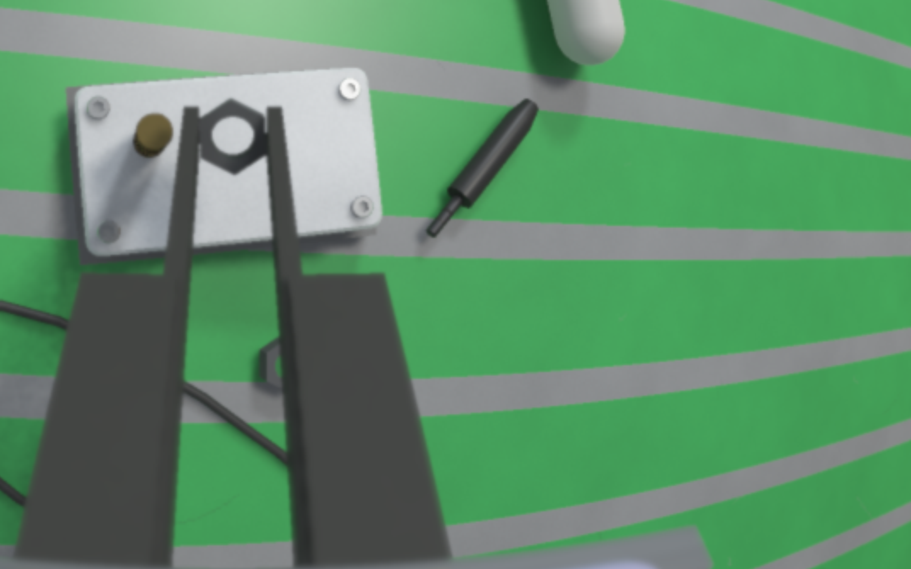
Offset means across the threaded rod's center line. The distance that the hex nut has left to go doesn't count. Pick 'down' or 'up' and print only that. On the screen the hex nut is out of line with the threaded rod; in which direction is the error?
down

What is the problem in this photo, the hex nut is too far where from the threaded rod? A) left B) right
B

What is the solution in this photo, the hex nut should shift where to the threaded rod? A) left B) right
A

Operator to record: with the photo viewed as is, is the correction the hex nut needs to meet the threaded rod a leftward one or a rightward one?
Leftward

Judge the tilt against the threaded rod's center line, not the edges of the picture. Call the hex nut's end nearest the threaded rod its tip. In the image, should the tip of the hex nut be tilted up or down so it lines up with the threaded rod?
down

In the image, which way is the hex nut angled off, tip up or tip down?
Tip up

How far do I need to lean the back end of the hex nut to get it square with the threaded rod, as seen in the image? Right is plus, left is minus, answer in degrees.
8°
